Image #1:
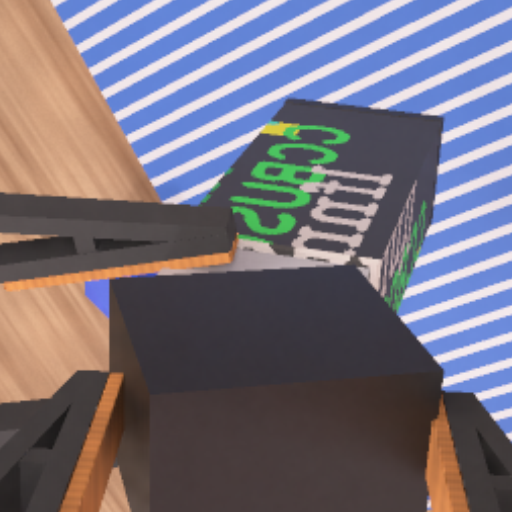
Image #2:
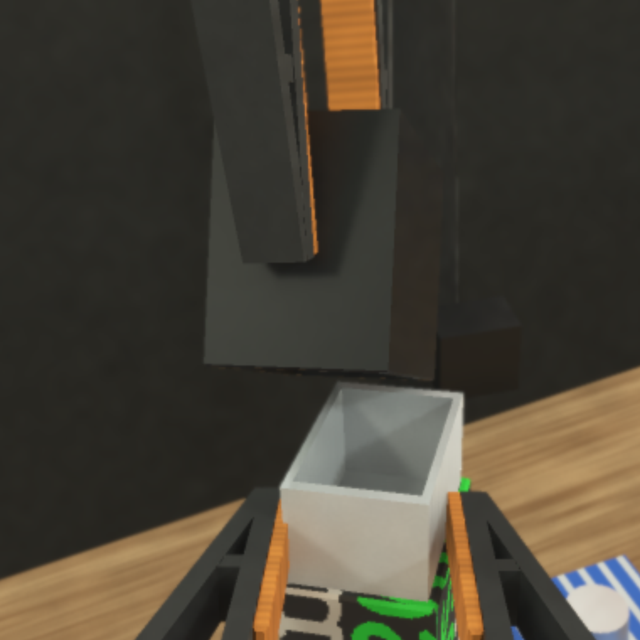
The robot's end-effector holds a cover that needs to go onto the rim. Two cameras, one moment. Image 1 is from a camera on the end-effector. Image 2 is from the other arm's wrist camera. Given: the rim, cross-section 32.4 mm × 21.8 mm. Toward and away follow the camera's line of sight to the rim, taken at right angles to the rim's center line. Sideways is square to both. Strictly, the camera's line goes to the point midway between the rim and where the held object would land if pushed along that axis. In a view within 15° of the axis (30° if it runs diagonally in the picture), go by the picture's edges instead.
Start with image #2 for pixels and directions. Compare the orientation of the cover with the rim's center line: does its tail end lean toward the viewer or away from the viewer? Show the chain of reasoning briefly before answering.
If it were straight, the cover would be seen about 62° from end-on
It's seen about 91° from end-on
Its tail end leans 91 - 62 = 29° away from the viewer, so its leading end points toward the viewer
=> away
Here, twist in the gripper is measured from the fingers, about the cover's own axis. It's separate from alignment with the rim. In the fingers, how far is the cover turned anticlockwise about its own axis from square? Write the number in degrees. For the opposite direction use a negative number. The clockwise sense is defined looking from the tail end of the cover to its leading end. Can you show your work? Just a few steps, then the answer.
Across its leading end, its midline runs from x=250, y=370 to x=414, y=377
Square in the fingers, that would run from x=250, y=370 to x=414, y=377
So it's rolled about 0°
=> 0
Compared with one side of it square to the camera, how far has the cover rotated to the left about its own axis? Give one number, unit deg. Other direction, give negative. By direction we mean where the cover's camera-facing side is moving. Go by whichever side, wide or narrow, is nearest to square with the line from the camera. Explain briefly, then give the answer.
Across its leading end, its midline runs from x=250, y=370 to x=414, y=377
Square to the camera, that would run from x=245, y=370 to x=415, y=377
So it's rolled about 16° to the left
=> 16
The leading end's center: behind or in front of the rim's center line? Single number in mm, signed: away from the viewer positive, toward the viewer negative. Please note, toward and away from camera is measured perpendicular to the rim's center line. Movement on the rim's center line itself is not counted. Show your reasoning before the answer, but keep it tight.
Image #2: leading end at x=330, y=374, rim at x=378, y=436
Image #1: leading end at x=231, y=350, rim at x=245, y=360
Let g be the gap along the axis, d the offset away from image #2's camera, and s the offset to the right in image #2
s ≈ -7.0 mm
In image #2 it looks 9.7 mm out along the axis: 0.85 g + 0.53 d + 0.01 s = 9.7
In image #1 it looks -0.3 mm out along the axis: 0.55 g - 0.52 d + 0.65 s = -0.3
Solving: g = 10.0 mm, d = 2.4 mm
=> 2.4
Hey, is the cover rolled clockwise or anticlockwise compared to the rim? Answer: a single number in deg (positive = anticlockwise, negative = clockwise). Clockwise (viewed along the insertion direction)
0
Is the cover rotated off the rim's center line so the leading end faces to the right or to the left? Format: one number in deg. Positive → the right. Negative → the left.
-5
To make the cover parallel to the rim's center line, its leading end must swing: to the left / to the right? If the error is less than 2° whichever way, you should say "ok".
right
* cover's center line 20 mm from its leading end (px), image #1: x=265, y=416
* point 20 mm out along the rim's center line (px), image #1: x=207, y=425
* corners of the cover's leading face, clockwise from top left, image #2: x=203, y=366, x=388, y=373, x=434, y=380, x=287, y=374
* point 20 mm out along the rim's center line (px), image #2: x=375, y=320
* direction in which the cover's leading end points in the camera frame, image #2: [-0.04, 1.00, 0.01]
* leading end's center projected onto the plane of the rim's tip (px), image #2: x=333, y=430
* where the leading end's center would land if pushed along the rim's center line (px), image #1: x=249, y=320
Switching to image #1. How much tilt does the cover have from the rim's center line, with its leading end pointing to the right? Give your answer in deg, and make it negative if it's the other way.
-25
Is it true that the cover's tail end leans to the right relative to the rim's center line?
yes
